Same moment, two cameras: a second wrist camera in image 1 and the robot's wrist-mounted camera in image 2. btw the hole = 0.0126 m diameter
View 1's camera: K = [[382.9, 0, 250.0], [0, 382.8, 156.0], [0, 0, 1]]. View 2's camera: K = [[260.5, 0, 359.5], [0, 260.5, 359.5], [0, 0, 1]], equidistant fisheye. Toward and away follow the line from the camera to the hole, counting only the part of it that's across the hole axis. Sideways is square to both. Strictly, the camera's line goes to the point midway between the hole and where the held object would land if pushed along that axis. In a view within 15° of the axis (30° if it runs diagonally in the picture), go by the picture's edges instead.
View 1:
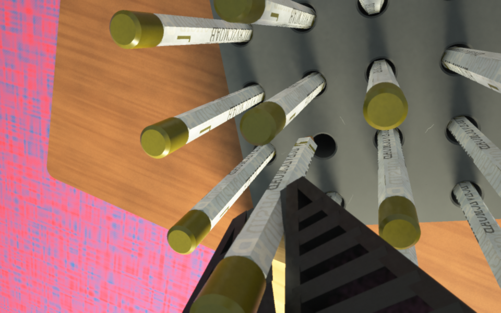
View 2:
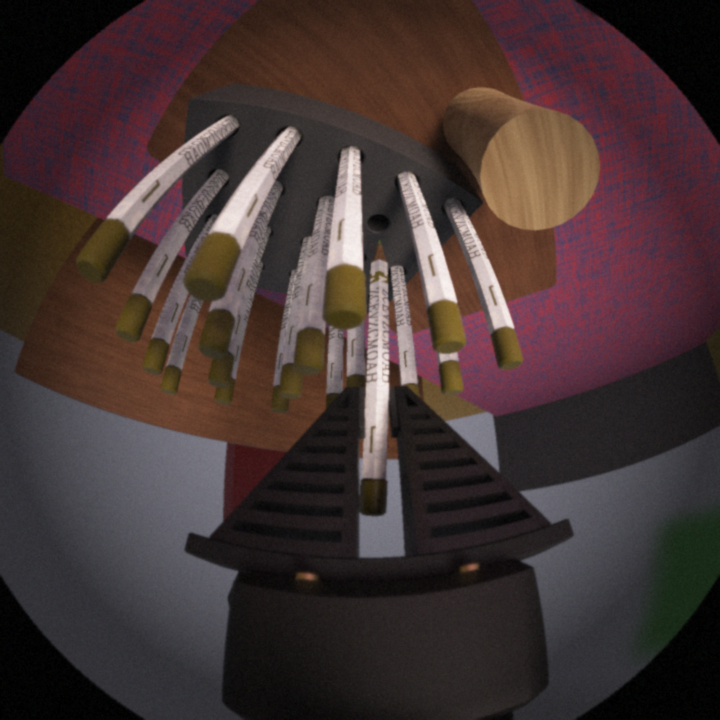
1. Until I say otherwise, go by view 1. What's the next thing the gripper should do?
Tilt the held pencil's back end 3° away from the camera, pivoting on its leading end. Move the held pencil 7 mm right and 3 mm away from the camera. Then push it straight in.

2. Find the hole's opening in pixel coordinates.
[322, 146]

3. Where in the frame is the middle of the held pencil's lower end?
[311, 136]

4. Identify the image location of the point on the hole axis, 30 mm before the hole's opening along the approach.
[313, 165]

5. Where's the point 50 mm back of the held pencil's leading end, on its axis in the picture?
[296, 165]

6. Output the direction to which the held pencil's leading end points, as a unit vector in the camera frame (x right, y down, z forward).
[0.25, -0.26, 0.93]

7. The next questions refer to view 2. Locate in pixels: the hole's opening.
[378, 223]

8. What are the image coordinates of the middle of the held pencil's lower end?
[379, 240]

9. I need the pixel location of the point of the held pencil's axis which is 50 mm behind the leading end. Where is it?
[378, 309]

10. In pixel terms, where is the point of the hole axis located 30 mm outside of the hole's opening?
[382, 258]

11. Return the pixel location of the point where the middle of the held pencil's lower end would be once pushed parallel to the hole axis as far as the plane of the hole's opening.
[378, 234]

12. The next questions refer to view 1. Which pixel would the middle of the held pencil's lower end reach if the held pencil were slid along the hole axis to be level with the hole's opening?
[313, 133]
